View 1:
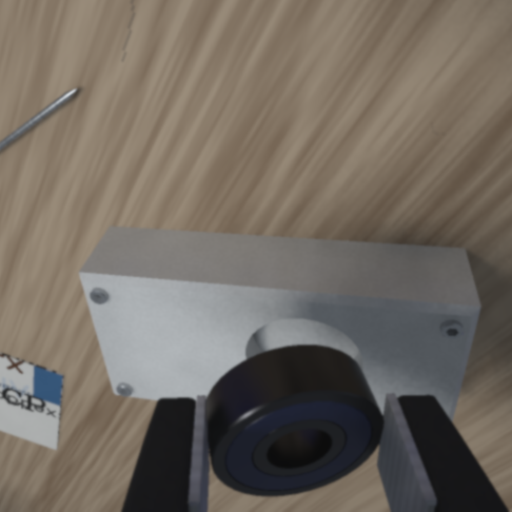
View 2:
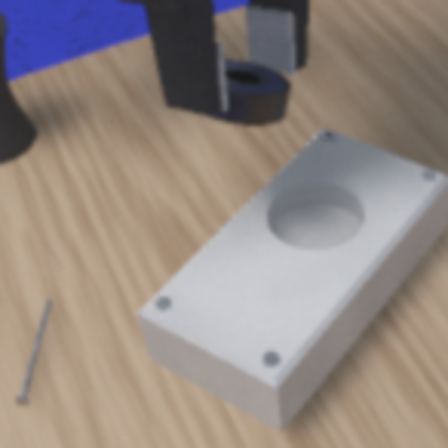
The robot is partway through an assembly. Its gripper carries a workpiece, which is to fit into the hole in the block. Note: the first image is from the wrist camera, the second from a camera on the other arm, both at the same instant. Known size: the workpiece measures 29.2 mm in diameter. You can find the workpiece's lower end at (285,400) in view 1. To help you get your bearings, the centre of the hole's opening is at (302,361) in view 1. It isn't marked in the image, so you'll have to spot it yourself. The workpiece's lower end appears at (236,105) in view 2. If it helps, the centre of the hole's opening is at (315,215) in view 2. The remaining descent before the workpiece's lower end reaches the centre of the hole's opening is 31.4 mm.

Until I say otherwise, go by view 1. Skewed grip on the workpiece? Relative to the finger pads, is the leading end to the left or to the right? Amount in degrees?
left, 10 deg
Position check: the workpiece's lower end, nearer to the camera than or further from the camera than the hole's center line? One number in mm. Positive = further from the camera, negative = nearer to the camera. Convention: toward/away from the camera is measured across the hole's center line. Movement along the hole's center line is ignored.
-25.7
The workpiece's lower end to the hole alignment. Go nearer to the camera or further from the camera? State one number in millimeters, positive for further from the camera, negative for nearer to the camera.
25.7
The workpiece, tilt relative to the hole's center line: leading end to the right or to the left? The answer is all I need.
left
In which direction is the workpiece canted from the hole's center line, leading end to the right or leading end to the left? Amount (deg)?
left, 21 deg
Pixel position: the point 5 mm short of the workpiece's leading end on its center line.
(292,426)
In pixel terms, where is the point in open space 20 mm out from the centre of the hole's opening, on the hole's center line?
(295,432)
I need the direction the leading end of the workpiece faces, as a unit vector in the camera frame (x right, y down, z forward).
[-0.16, -0.55, 0.82]
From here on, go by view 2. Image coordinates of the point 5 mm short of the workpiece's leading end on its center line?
(239,89)
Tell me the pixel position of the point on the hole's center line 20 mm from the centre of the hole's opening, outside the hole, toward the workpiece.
(313,164)
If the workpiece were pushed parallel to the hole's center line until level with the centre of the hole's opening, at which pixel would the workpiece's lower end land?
(245,186)
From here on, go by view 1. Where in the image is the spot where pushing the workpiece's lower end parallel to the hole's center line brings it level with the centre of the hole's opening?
(300,283)
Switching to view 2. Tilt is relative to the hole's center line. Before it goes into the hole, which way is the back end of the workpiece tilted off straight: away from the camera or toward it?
The back end is tilted 16° away from the camera.
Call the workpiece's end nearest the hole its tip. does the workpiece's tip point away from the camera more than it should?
no
